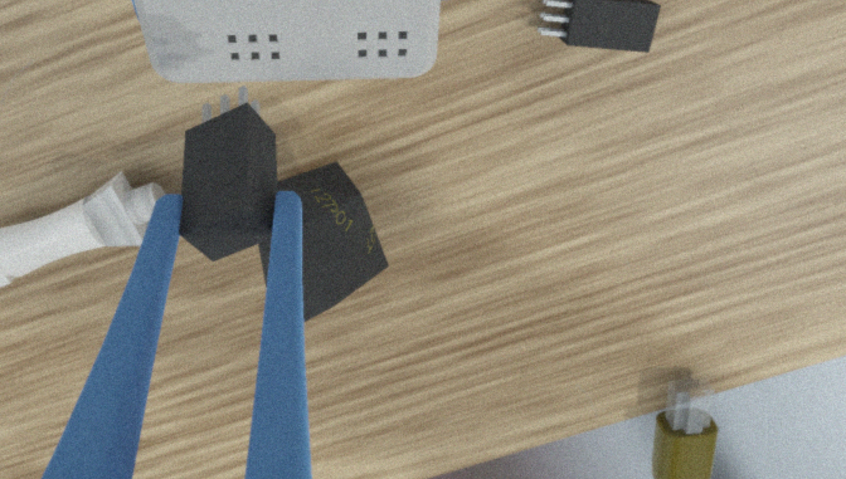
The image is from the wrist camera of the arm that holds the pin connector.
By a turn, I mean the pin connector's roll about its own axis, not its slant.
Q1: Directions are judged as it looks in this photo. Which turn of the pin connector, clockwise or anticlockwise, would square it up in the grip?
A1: Clockwise

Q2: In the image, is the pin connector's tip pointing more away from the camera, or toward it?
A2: Away

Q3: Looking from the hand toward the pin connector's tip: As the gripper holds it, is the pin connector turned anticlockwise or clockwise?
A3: Anticlockwise
